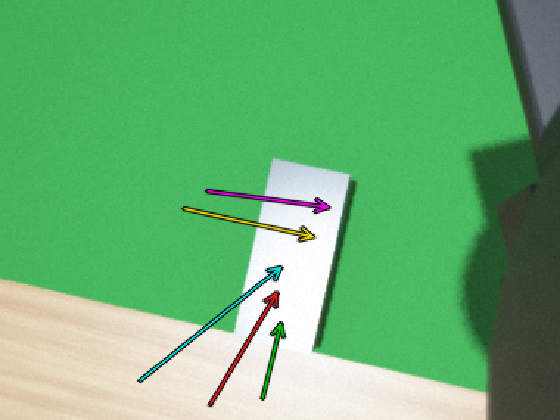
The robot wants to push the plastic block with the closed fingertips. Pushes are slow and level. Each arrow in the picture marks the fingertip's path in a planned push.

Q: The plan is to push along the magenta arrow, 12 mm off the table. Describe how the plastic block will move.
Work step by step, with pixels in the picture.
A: The push goes from (207, 191) to (327, 207).
In the picture, it goes mostly right.
The center of mass is at (295, 257).
The push's line passes above the center of mass.
Pushing right, above the center of mass, turns it clockwise.
Answer: It slides, and turns clockwise by about 45° (seen from above).
